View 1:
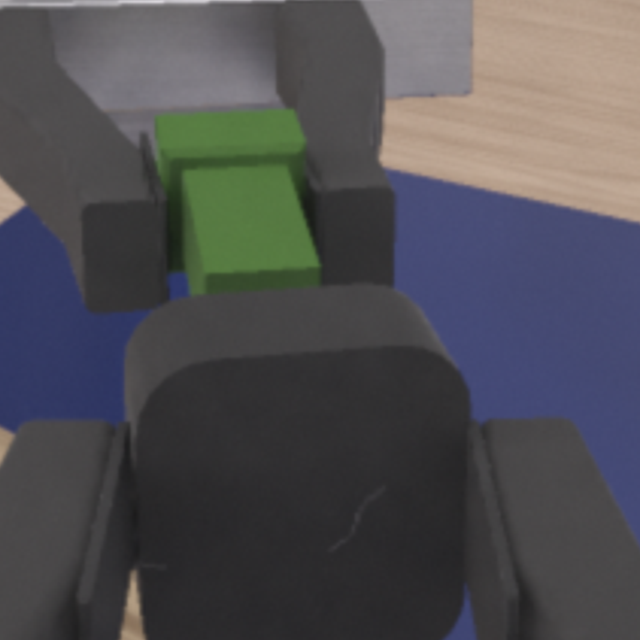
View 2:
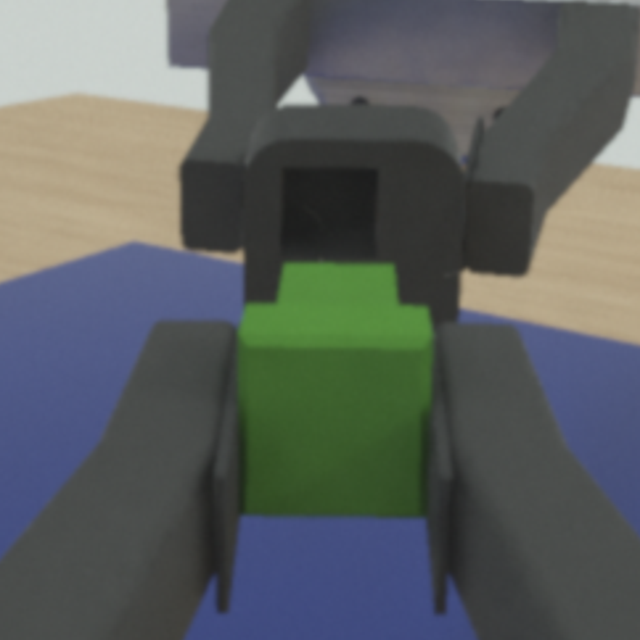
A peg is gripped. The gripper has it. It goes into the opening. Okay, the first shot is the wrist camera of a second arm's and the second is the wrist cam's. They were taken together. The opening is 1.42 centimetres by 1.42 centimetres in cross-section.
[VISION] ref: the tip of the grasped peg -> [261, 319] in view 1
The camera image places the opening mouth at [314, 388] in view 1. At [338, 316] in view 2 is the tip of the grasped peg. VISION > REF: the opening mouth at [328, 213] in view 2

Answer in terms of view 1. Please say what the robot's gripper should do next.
Tilt the peg's rear end 4° left and 9° to the far side, pivoting on its tip. Shift the peg 2.6 mm right and 2.6 mm to the near side. Then guide it straight in.

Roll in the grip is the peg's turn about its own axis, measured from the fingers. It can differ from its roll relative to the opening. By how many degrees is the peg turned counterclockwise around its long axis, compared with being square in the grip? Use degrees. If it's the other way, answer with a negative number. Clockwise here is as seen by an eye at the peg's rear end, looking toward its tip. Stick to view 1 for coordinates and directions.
0

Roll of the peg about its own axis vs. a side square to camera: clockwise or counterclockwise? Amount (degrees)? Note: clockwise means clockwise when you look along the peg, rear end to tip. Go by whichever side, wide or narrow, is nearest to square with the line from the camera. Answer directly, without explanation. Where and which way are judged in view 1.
13° counterclockwise
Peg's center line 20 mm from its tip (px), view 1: [240, 237]
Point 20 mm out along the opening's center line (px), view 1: [283, 314]
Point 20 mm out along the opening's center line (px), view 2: [327, 270]
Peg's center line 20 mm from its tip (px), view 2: [336, 367]
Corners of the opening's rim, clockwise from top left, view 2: [279, 166], [378, 168], [376, 258], [279, 257]
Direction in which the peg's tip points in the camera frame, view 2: [-0.01, -0.16, 0.99]
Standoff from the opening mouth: 26.7 mm
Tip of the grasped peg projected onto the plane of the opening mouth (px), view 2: [339, 234]
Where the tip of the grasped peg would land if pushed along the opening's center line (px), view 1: [299, 418]

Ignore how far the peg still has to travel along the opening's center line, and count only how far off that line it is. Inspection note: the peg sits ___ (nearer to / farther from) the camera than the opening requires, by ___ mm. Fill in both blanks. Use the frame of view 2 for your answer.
Farther from, 3.3 mm

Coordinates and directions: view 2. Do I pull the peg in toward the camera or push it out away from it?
Pull it in toward the camera, 3.3 mm.
